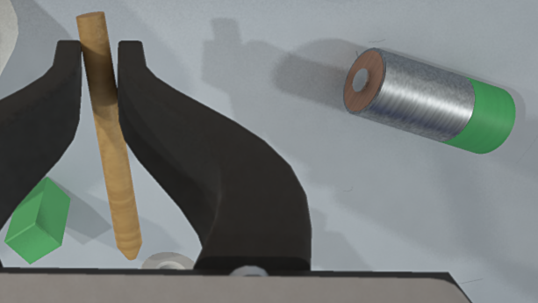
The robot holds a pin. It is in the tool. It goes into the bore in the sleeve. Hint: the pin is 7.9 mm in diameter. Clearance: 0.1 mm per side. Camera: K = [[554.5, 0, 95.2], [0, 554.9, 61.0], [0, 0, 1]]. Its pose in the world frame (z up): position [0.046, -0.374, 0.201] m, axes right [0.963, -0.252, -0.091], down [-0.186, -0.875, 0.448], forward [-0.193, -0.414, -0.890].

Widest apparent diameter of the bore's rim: 28 px
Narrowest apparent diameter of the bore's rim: 20 px

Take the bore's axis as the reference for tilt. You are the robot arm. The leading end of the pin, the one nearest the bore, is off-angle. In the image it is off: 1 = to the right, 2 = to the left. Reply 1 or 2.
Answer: 1
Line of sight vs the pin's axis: 57°
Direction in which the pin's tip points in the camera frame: [0.17, 0.96, 0.23]
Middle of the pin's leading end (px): (131, 257)

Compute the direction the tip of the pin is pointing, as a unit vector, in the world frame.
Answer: [-0.06, -0.98, 0.21]

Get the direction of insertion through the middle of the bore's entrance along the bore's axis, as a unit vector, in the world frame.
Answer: [-0.25, -0.97, 0.07]
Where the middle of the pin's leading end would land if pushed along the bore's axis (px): (131, 264)
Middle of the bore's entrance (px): (171, 272)

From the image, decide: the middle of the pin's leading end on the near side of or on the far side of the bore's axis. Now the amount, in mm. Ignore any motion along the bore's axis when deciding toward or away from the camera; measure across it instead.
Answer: 1.7 mm to the far side
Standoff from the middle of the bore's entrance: 2.8 mm

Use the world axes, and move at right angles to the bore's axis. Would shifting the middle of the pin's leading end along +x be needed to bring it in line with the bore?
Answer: Yes

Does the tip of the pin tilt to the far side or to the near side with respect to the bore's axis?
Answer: Near side

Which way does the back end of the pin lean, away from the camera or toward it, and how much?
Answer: Away from the camera, 8 degrees.
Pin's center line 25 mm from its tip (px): (118, 181)
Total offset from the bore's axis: 12.0 mm
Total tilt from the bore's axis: 14°
